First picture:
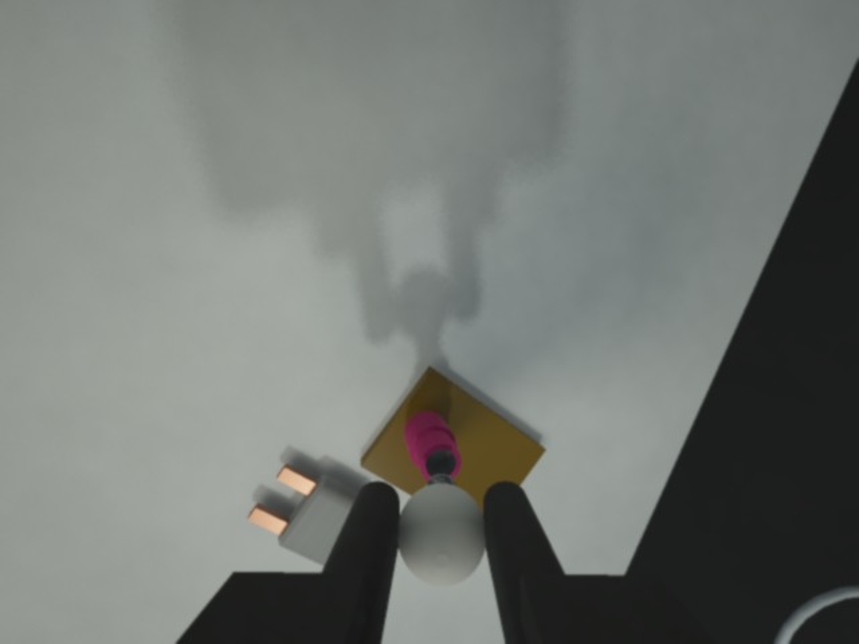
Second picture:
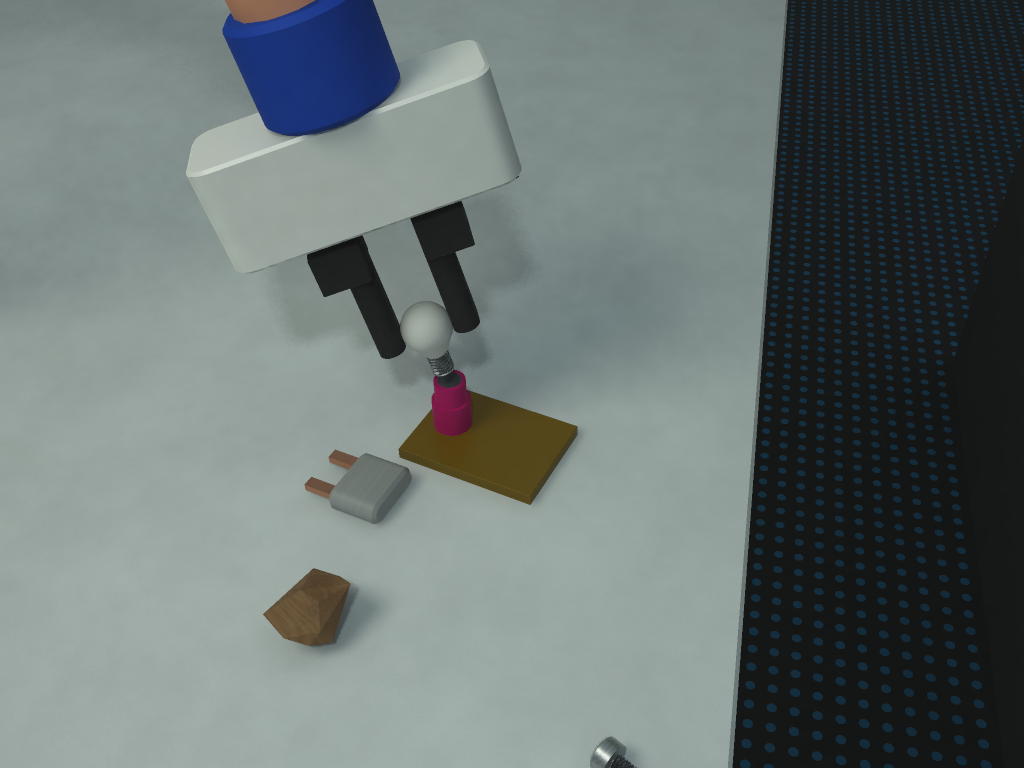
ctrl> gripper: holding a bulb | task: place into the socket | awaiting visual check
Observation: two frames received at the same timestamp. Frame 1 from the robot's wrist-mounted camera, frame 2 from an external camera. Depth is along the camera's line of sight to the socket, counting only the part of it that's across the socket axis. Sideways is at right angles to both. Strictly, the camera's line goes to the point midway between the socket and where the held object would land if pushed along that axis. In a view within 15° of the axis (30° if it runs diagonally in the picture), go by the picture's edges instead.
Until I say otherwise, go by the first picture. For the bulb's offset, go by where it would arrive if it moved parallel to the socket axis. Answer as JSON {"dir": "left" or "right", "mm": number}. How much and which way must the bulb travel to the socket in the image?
{"dir": "right", "mm": 3.9}
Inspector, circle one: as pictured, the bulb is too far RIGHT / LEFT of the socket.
Left
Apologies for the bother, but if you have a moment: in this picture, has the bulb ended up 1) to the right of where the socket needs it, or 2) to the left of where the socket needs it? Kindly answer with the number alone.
2
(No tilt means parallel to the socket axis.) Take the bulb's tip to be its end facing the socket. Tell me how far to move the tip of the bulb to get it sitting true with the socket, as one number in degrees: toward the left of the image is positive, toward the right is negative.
10°
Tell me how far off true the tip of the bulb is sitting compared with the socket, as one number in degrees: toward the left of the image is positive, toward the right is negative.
-10°
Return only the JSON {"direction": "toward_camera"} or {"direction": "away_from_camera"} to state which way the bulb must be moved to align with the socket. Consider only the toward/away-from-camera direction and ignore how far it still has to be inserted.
{"direction": "toward_camera"}
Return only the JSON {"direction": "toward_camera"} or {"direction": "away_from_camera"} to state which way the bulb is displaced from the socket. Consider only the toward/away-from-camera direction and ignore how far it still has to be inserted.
{"direction": "away_from_camera"}
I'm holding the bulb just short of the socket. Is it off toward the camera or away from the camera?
It's off away from the camera.
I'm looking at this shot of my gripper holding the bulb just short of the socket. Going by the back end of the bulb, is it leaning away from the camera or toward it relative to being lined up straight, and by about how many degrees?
Toward the camera, 12°
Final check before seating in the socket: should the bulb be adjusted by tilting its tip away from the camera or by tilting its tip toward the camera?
It should be adjusted by tilting its tip 12° toward the camera.
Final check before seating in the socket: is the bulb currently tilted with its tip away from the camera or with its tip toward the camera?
It is tilted with its tip 12° away from the camera.
